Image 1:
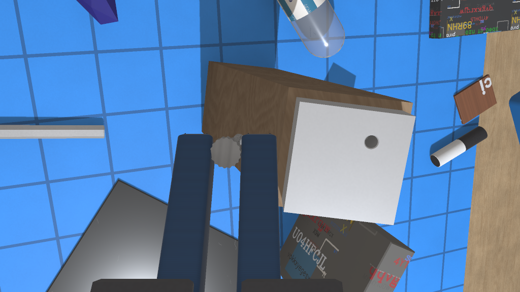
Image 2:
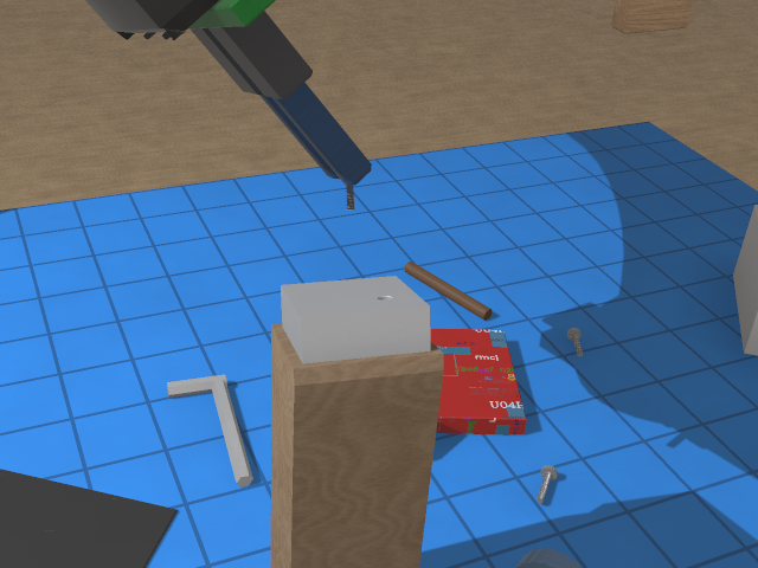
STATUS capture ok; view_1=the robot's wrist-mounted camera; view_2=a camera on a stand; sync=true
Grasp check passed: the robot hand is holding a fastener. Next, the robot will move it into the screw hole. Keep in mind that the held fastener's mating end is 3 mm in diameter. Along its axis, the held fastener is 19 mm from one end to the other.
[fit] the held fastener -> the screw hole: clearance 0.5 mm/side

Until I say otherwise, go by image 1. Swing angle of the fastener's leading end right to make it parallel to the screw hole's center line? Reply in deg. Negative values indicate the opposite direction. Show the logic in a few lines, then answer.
Leading end at (239, 139)
10 mm back along its center line: (232, 145)
If it were straight, that would be at (237, 147)
The difference has a component of 4.8 px left
At about 4.03 px/mm, that's 4.8 / 4.03 = 1.2 mm
Its tail end leans asin(1.2 / 10) = 7° that way, so its leading end points right
So: -7
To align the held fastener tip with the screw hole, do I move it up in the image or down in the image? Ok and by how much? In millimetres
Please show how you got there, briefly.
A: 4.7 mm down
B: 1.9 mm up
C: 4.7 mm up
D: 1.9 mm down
Leading end at (239, 139), screw hole at (371, 141)
Gap along the axis ≈ 18.5 mm
Pushed straight in, it lands at (241, 127)
Its miss has a component of 14.8 px up in the image
Scale that way ≈ 3.16 px/mm
Offset = 14.8 / 3.16 = 4.7 mm
So: A
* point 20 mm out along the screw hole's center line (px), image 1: (389, 157)
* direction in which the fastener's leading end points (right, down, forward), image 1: [0.12, -0.18, 0.98]
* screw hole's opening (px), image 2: (385, 297)
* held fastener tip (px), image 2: (350, 210)
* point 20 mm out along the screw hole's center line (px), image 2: (383, 229)
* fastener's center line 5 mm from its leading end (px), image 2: (350, 194)
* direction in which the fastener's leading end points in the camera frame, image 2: [0.03, 0.99, 0.13]
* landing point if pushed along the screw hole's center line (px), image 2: (352, 266)
